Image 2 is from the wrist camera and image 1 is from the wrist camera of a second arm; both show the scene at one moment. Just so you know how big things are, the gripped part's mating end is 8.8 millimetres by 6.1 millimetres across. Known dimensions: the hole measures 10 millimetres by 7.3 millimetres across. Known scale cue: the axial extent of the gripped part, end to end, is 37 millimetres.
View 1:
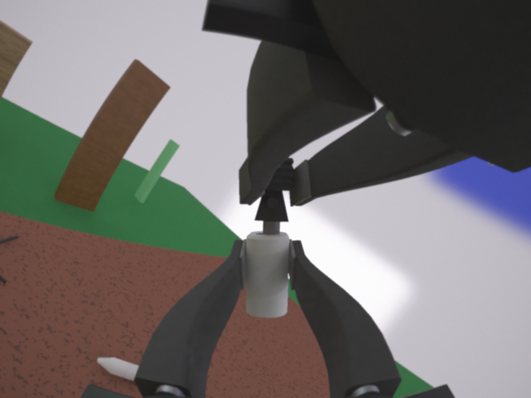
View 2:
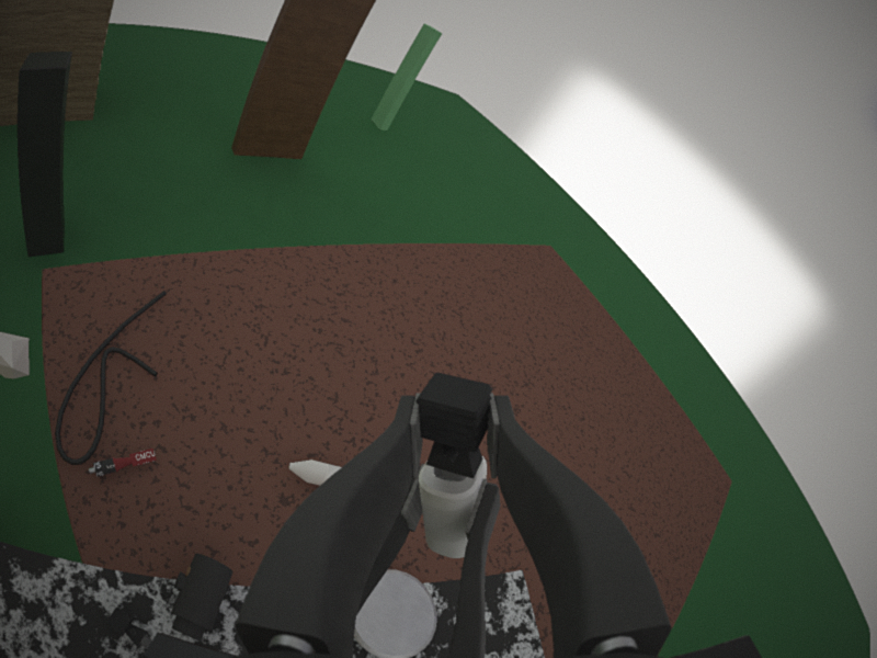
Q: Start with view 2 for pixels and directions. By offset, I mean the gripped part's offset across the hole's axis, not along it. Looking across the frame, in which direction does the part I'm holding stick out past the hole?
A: To the right.
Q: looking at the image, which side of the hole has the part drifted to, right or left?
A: right
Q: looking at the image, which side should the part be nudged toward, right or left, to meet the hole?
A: left
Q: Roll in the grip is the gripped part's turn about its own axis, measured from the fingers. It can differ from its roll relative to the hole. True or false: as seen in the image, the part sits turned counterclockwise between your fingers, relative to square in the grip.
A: False
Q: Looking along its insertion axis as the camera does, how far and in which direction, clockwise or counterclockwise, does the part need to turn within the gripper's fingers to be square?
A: It needs to turn 21° counterclockwise in the fingers.
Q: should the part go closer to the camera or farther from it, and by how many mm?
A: farther from the camera, 1.5 mm
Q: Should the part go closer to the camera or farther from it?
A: Farther
